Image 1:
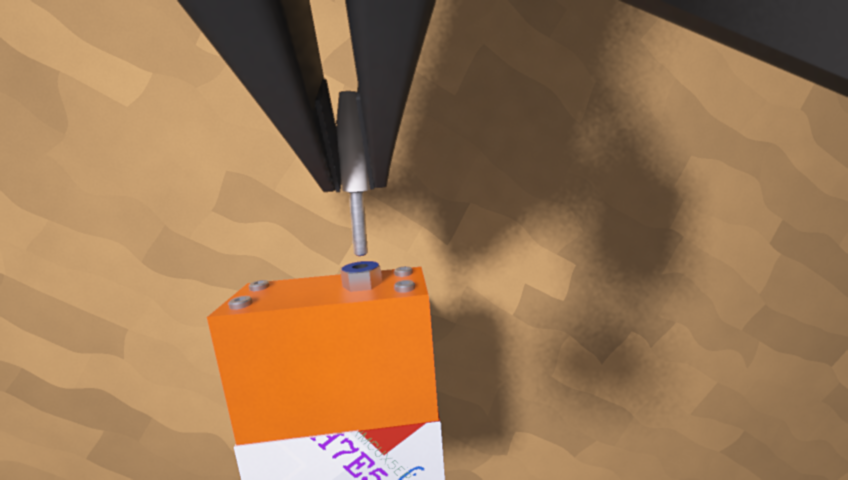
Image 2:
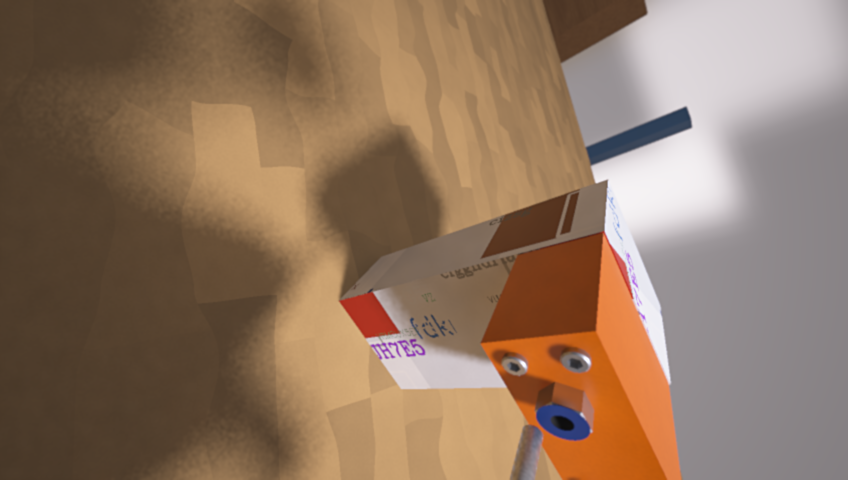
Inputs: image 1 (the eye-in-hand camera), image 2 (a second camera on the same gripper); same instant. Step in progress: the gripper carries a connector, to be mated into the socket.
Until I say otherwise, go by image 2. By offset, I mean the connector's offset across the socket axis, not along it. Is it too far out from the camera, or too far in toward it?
Too far out from the camera, 2.8 mm.

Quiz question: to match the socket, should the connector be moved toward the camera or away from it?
Toward it

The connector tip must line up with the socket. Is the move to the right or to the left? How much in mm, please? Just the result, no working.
right, 4.9 mm

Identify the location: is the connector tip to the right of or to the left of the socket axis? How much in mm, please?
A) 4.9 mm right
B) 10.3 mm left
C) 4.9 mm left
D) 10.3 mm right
C

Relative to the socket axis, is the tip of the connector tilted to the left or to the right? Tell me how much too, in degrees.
right, 1°

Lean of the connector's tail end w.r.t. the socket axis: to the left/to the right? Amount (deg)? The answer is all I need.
left, 1°

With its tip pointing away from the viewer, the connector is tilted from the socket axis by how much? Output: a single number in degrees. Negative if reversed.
2

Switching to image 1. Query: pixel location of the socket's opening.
[360, 266]

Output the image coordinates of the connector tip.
[361, 254]

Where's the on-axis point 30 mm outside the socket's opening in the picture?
[346, 149]

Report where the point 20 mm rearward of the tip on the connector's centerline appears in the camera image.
[355, 182]

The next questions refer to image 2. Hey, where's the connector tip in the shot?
[533, 429]

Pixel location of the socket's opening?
[562, 423]

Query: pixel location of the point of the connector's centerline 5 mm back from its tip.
[528, 453]

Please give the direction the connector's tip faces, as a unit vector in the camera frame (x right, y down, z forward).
[0.44, -0.46, 0.77]

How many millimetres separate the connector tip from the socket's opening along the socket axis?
1.6 mm

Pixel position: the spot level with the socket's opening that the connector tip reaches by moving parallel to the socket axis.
[534, 422]

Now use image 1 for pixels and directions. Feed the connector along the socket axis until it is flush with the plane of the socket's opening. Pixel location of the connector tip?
[361, 260]

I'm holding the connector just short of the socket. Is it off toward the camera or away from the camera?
It's off away from the camera.

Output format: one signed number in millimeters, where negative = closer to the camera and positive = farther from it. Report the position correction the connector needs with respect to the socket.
-5.6
